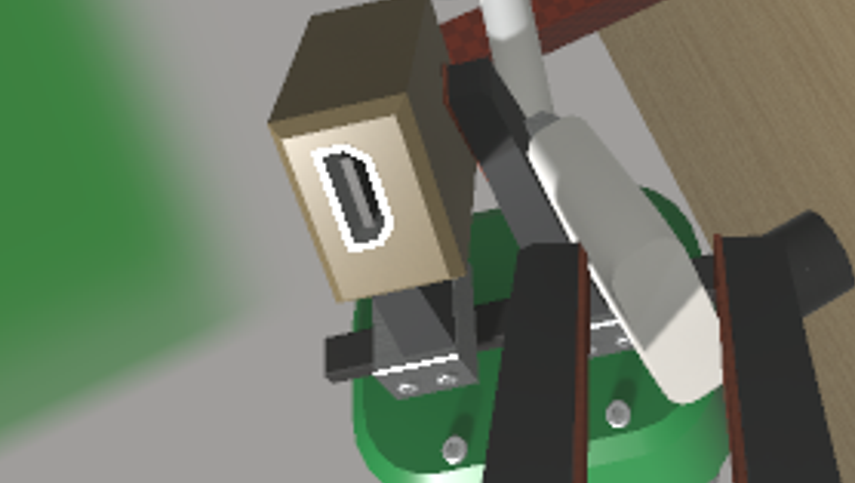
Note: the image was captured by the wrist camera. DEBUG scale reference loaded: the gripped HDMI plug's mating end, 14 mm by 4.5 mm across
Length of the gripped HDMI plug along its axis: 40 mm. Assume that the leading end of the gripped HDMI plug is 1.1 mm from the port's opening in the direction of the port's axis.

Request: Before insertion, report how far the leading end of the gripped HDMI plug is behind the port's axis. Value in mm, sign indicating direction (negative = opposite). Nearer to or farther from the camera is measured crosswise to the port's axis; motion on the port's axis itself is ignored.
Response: -9.9
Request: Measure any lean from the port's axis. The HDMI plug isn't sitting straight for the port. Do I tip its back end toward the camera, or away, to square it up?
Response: Away
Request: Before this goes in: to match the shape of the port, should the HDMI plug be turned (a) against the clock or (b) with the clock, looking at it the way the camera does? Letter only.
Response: b
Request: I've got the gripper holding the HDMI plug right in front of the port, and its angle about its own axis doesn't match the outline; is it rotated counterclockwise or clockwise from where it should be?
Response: It's rotated 10° counterclockwise from where it should be.
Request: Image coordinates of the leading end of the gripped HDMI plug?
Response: (559, 155)
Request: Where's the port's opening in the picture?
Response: (356, 197)
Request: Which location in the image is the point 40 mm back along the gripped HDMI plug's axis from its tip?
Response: (675, 321)
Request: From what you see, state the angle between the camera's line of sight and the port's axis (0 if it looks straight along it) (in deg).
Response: 38°
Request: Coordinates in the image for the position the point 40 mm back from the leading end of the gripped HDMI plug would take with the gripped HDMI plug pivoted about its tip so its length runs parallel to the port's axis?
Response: (566, 402)
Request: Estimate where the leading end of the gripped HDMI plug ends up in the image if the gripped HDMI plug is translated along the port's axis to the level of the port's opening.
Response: (559, 150)
